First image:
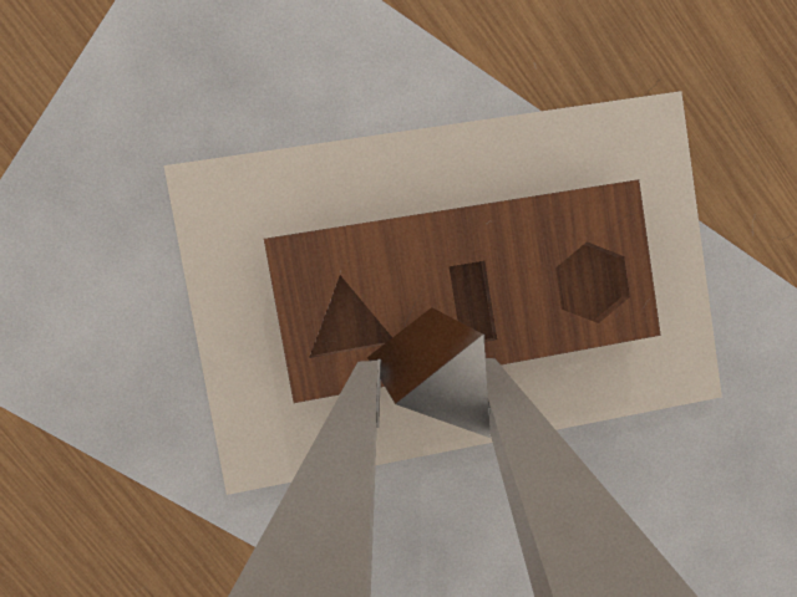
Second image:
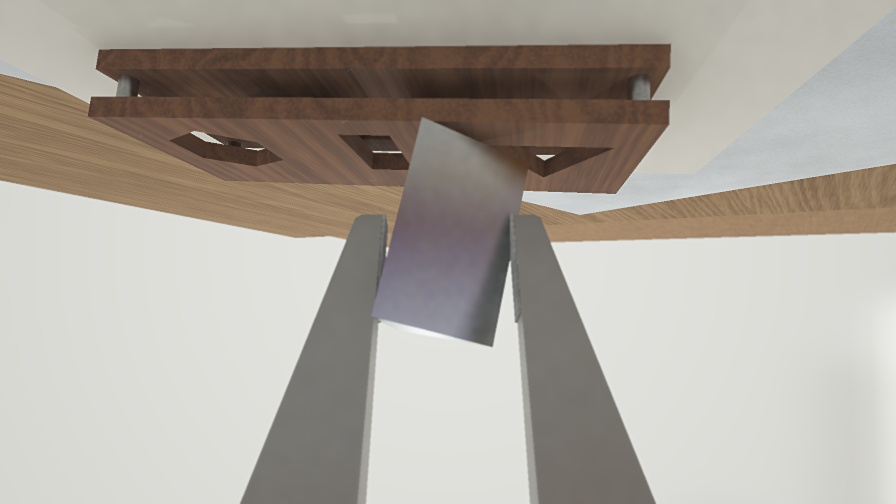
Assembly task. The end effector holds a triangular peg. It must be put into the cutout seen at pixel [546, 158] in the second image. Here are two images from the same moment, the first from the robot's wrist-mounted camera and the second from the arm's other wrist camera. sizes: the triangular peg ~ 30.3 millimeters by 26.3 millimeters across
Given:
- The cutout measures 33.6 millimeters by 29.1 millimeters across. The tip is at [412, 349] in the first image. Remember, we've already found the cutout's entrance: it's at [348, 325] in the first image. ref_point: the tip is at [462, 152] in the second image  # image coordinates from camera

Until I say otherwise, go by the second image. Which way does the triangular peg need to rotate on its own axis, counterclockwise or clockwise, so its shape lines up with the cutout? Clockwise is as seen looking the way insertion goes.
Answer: Counterclockwise

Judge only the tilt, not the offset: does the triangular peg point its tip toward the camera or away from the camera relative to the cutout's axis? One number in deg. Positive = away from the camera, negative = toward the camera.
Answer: 7

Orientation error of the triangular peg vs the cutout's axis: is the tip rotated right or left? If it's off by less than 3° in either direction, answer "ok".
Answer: Right

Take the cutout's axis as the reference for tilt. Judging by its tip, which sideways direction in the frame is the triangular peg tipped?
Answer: Right

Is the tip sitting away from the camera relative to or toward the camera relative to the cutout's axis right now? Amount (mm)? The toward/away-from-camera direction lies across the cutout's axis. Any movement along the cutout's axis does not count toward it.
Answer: Toward, 12 mm

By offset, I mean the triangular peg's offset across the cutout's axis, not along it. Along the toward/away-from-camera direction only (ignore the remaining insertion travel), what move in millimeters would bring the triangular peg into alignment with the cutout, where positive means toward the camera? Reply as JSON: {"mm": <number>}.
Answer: {"mm": -12}

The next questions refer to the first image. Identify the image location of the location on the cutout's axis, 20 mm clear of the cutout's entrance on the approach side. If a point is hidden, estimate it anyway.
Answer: [346, 331]

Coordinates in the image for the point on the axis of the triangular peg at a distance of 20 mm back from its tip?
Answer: [428, 364]

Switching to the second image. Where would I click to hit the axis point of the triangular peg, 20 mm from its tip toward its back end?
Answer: [445, 224]

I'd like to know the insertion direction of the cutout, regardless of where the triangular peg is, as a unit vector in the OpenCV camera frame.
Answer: [0.07, -0.99, 0.12]

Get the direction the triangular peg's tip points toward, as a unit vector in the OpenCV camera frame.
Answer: [0.22, -0.95, 0.22]

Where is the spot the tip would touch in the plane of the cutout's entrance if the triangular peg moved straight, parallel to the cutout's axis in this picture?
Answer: [462, 140]

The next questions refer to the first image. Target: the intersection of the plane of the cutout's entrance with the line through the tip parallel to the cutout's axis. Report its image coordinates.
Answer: [412, 348]
